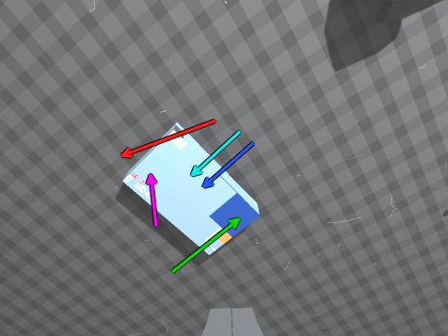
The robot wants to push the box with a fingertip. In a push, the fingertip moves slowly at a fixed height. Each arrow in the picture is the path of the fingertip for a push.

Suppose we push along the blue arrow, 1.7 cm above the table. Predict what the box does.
It slides along with almost no turn.
